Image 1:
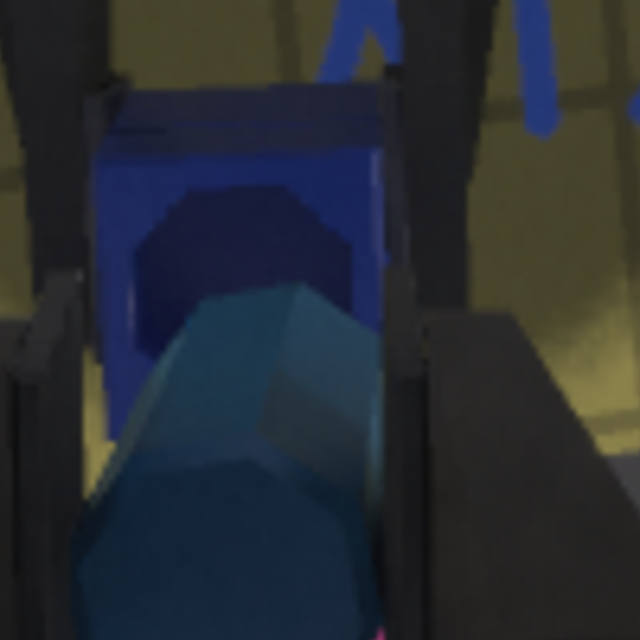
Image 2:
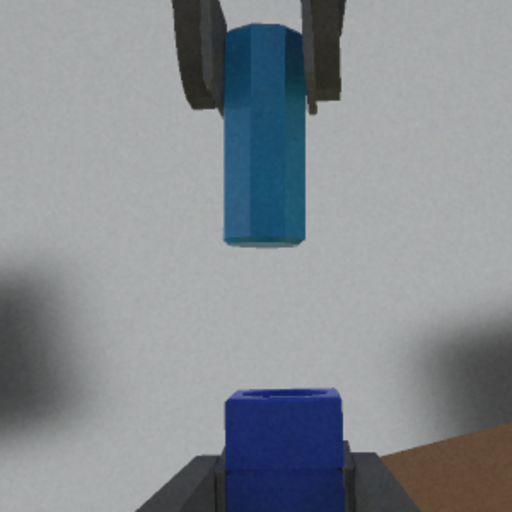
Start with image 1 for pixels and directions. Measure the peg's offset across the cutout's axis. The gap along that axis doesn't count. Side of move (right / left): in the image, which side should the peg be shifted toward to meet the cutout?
Left
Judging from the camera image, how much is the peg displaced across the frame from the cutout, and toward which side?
2 mm toward the right
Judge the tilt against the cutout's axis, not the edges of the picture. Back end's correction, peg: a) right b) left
a
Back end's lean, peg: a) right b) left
b
